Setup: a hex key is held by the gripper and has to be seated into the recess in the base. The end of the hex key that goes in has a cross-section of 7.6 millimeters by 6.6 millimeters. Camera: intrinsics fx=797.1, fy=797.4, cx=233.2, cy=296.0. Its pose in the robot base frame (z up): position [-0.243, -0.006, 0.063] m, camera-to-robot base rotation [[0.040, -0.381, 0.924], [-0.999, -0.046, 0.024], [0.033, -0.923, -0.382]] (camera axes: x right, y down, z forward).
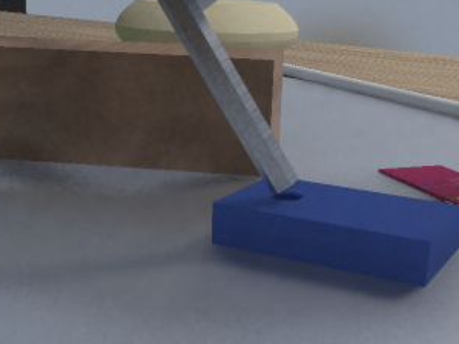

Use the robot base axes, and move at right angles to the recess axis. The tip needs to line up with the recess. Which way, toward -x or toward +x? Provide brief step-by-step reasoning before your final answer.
Move to the right ≈ 0.1 mm, along [-0.04, -1.00, 0.00]
Move away from the viewer ≈ 3.6 mm, along [1.00, -0.04, 0.00]
x: 0.1 × -0.04 + 3.6 × 1.0 = 3.6 mm
=> +x
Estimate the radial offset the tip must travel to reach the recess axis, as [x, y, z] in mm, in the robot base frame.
[3.6, -0.2, 0.0]
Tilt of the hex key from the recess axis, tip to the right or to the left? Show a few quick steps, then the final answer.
Tip at (286, 188)
30 mm back along its center line: (222, 78)
If it were straight, that would be at (293, 60)
The difference has a component of 70.7 px to the left
At about 4.34 px/mm, that's 70.7 / 4.34 = 16.3 mm
Its back end leans asin(16.3 / 30) = 33° that way, so its tip points to the right
=> right
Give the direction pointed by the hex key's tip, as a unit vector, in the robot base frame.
[-0.02, -0.54, -0.84]
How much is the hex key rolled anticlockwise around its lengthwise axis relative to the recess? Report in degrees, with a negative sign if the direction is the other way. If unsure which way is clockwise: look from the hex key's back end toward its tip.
-7
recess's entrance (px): (286, 195)
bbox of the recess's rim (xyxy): [270, 191, 301, 199]
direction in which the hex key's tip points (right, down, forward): [0.51, 0.81, 0.29]
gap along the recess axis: 2.9 mm
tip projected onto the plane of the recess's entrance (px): (285, 199)
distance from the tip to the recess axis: 3.6 mm
